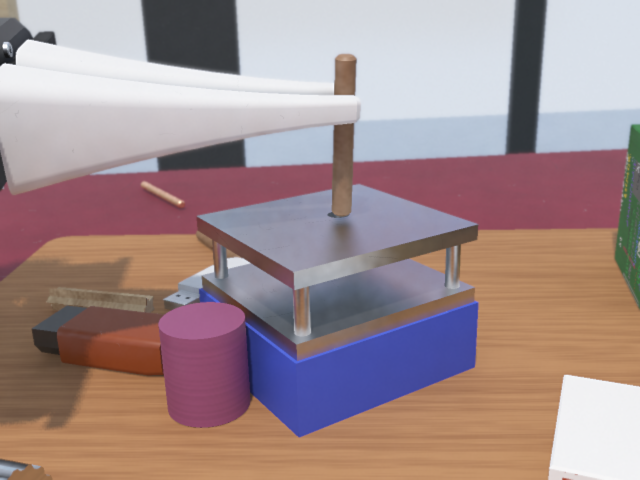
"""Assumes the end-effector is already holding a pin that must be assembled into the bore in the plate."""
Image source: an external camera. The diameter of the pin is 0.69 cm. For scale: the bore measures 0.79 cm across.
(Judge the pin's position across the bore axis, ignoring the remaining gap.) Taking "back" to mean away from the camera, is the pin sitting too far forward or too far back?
too far forward

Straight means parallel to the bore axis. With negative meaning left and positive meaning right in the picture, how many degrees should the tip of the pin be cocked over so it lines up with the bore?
2°

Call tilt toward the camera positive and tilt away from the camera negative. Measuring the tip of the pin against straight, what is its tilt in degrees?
-9°

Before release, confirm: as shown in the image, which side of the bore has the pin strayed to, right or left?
Right
